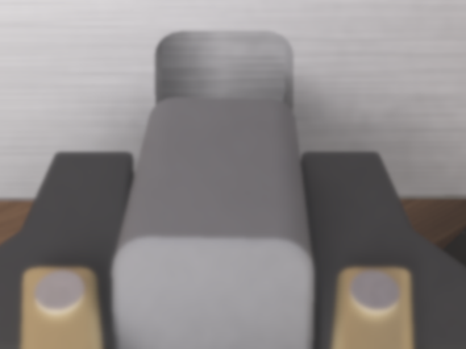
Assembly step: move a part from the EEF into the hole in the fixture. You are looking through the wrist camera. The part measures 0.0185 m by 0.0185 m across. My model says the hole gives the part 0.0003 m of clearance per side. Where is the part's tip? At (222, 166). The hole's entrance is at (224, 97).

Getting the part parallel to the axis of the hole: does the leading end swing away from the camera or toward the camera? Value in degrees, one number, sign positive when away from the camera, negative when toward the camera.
0
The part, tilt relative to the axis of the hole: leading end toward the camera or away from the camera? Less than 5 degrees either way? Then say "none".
none
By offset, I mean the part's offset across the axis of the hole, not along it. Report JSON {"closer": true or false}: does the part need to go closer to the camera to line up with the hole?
{"closer": true}
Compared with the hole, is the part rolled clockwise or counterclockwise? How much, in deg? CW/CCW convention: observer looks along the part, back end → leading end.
0 degrees
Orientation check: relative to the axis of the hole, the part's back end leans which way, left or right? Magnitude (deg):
2 degrees left
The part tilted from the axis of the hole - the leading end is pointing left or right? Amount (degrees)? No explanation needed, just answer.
2 degrees right
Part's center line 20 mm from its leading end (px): (217, 248)
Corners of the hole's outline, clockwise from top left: (153, 31), (293, 30), (292, 162), (156, 163)
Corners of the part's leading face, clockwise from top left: (152, 99), (292, 101), (290, 231), (154, 229)
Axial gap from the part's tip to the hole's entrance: 13 mm
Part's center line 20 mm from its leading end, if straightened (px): (223, 247)
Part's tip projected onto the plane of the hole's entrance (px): (221, 125)
